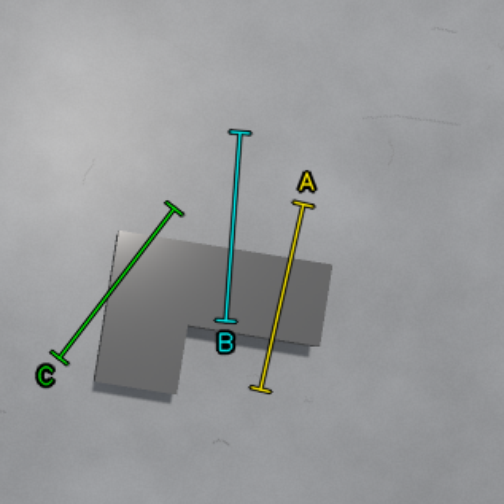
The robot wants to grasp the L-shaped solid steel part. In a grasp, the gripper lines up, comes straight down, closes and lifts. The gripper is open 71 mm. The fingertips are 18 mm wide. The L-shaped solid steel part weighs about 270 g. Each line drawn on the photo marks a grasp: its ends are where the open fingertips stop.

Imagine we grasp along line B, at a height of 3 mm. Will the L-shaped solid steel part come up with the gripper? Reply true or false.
false
